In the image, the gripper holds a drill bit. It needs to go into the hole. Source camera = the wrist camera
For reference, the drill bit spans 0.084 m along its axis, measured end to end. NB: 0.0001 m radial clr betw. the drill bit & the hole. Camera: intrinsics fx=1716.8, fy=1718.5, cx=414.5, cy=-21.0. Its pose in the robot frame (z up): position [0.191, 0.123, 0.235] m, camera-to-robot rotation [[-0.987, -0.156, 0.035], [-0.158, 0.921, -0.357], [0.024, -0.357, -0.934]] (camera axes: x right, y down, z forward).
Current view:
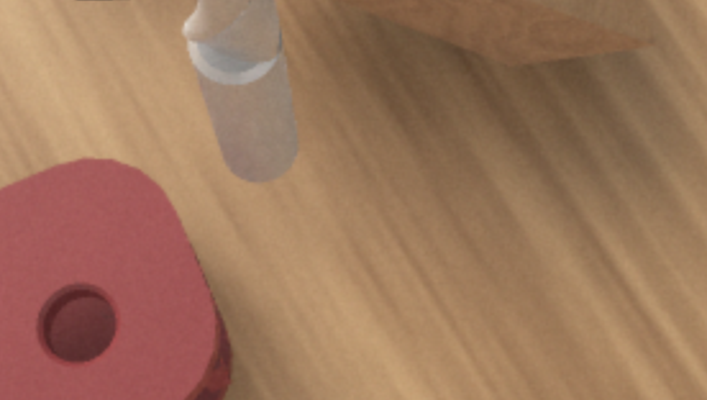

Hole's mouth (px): (78, 325)
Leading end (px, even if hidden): (260, 147)
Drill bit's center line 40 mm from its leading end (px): (232, 28)
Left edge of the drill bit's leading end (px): (229, 147)
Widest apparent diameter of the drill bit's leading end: 62 px
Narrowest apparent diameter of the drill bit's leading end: 59 px

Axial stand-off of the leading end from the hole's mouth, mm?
Can't tell exactly when looking along the axis: roughly 14 to 36 mm. A look from the side would help.
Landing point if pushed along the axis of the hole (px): (271, 195)

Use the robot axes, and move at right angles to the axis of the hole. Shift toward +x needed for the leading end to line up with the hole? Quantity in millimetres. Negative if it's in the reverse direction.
19.8

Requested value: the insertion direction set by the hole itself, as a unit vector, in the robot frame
[0.00, 0.00, -1.00]

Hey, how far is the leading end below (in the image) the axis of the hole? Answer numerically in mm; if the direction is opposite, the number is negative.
-16.1

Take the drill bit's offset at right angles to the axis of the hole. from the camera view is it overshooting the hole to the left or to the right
to the right

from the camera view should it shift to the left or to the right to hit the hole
to the left
